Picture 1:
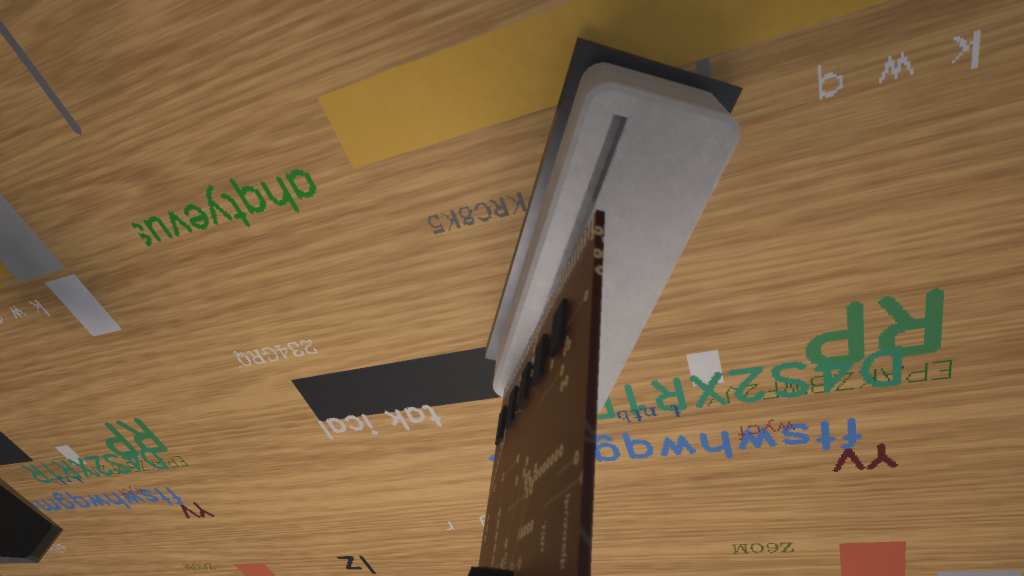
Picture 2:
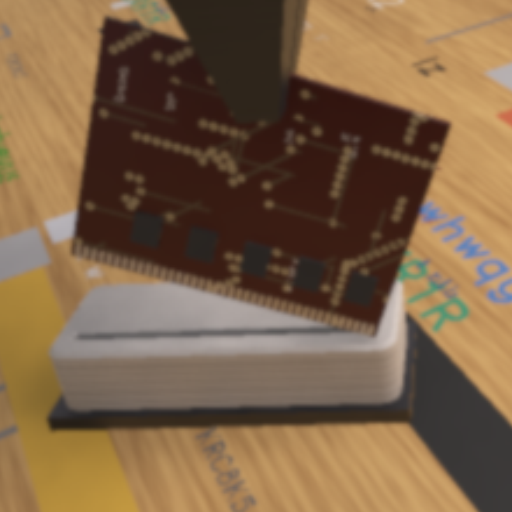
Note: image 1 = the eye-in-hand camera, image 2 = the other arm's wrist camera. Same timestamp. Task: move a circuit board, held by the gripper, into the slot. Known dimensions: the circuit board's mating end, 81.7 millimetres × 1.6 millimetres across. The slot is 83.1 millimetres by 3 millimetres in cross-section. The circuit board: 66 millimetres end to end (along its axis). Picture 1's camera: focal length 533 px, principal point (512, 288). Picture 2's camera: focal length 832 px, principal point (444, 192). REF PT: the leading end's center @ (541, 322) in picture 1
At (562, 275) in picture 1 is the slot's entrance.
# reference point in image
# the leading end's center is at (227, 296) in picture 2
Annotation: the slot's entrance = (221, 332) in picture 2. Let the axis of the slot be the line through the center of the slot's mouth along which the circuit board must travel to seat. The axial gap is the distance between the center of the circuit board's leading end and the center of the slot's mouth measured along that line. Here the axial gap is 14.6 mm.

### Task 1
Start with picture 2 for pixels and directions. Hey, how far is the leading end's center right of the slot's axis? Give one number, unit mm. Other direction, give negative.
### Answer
+3.4
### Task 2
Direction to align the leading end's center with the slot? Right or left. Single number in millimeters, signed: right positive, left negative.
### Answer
-3.4
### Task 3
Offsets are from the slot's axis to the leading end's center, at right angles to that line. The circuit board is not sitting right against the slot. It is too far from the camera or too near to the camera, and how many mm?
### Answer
Too near to the camera, by 5.3 mm.
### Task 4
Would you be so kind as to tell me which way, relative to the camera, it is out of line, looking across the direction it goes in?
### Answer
Toward the camera
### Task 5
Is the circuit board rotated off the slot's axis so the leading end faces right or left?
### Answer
left
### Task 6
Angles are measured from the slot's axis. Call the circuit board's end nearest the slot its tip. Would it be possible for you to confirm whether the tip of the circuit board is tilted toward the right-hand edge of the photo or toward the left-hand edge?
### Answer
It is tilted toward the left-hand edge.
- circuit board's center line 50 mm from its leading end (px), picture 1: (515, 555)
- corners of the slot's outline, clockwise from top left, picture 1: (613, 117), (626, 121), (526, 386), (516, 384)
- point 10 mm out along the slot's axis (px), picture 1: (562, 298)
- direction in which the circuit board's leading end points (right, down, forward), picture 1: [0.13, -0.82, 0.56]
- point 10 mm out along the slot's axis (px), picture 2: (215, 302)
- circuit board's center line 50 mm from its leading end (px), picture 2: (268, 130)
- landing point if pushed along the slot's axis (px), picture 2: (236, 340)
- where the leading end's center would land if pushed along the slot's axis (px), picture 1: (542, 287)
